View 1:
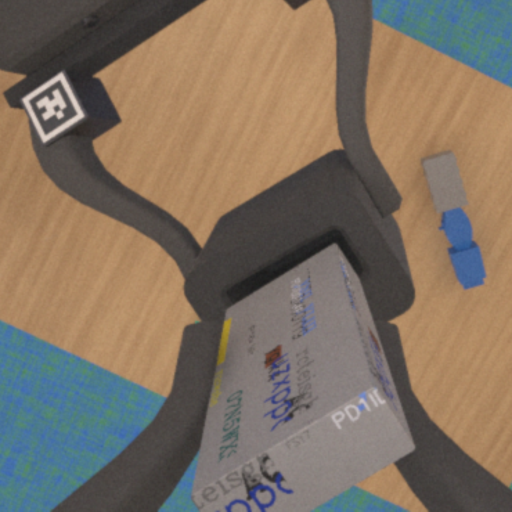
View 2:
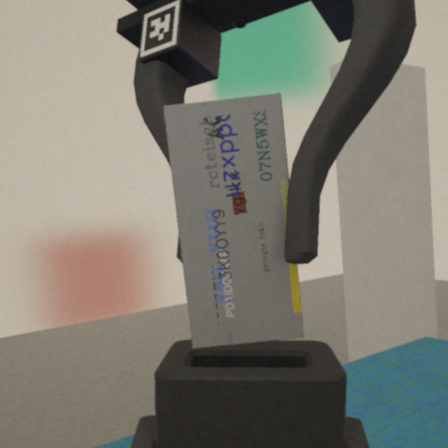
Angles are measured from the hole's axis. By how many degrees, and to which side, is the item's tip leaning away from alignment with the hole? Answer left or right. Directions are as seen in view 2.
6 degrees, right

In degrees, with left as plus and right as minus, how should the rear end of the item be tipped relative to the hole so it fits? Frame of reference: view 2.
-6°

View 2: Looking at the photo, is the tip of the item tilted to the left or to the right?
To the right.
